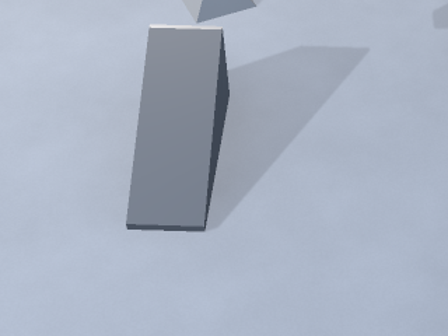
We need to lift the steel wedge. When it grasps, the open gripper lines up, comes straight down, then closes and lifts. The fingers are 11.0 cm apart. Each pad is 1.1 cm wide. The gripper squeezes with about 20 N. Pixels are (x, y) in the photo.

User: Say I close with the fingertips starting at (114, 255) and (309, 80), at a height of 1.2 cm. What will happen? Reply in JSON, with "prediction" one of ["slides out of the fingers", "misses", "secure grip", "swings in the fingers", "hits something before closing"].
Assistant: {"prediction": "slides out of the fingers"}
